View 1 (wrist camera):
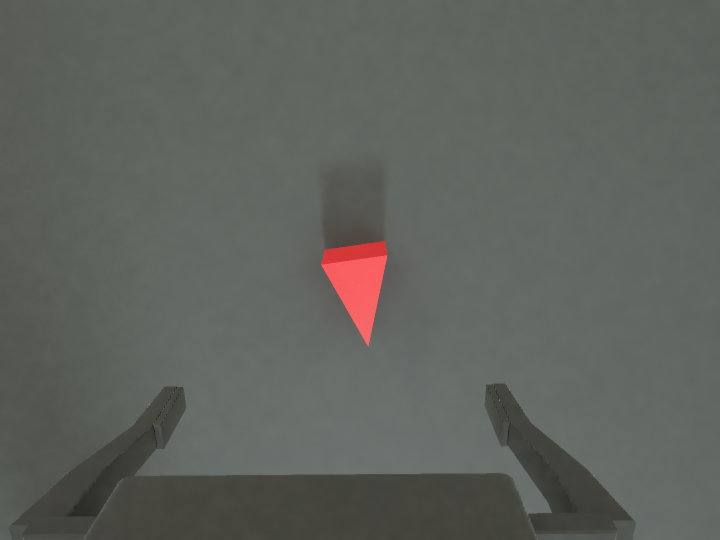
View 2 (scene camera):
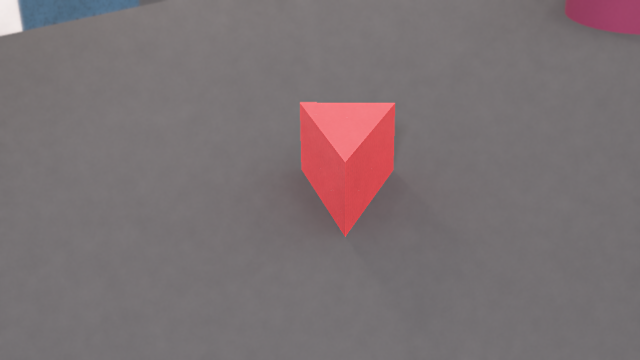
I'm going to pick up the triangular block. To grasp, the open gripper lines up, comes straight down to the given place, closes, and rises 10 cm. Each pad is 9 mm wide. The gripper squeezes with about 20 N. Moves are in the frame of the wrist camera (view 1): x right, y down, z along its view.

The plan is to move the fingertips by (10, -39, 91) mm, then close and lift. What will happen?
It's held firmly, and lifts cleanly.

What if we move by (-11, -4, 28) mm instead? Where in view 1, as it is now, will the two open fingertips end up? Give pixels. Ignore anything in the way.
(182, 370) and (443, 368)

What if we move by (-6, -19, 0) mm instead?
(170, 343) and (469, 341)

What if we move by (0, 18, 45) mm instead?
(219, 412) and (460, 410)

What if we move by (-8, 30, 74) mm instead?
(219, 419) and (433, 417)
